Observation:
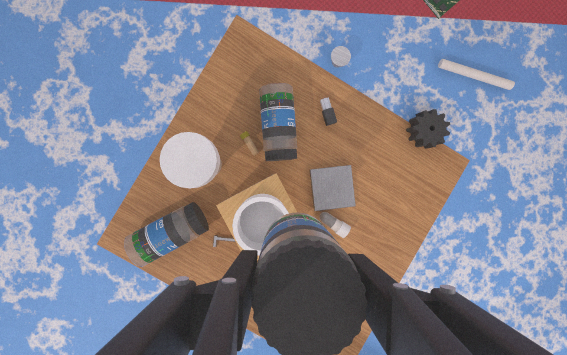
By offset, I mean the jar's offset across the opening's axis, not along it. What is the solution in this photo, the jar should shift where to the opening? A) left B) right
A

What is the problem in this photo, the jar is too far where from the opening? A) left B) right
B

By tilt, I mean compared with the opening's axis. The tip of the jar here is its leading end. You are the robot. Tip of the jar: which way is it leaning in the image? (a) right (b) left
a
